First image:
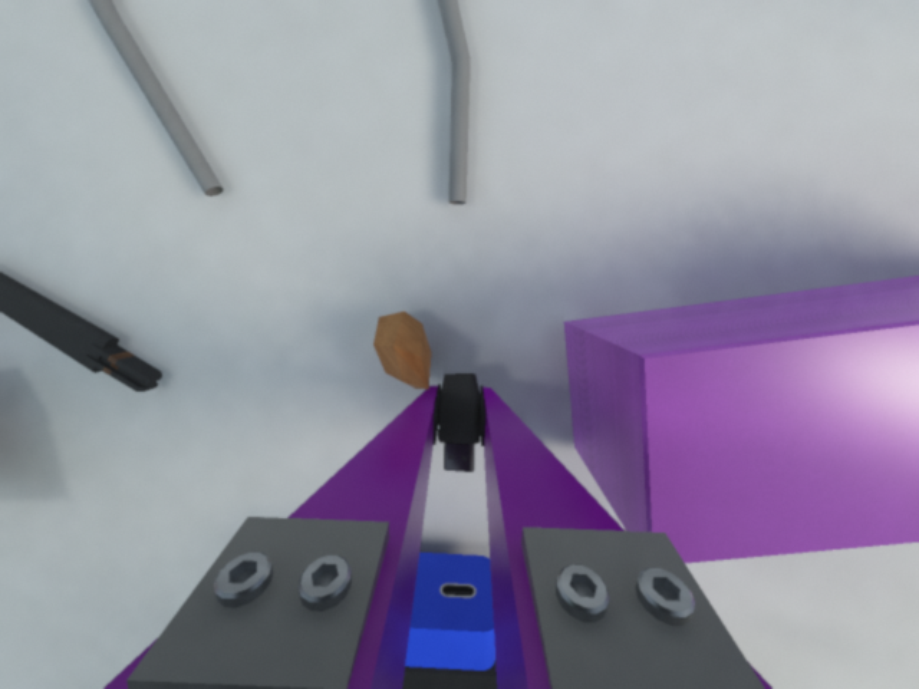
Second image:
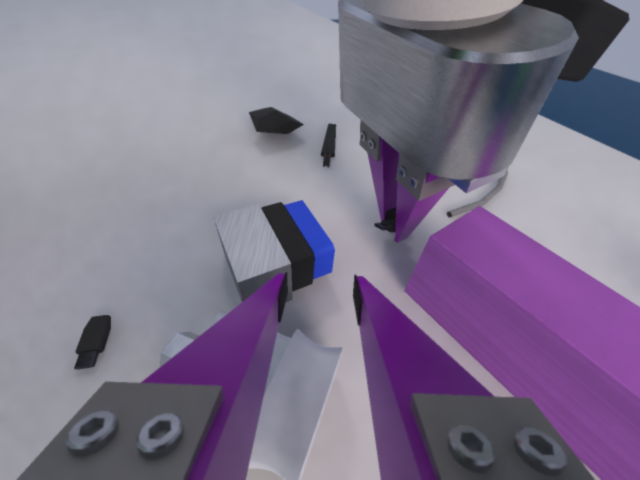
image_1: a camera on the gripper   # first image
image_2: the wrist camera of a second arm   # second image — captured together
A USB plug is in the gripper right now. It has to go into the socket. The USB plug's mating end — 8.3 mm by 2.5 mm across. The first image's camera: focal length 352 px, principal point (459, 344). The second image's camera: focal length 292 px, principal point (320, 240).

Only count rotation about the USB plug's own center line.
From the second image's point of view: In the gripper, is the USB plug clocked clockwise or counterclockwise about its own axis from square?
Counterclockwise
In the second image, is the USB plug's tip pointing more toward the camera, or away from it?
Toward
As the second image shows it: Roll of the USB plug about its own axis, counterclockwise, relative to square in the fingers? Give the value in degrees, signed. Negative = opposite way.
19.8
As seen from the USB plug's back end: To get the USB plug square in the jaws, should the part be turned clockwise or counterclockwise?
Counterclockwise
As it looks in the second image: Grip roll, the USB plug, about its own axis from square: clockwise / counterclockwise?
Counterclockwise
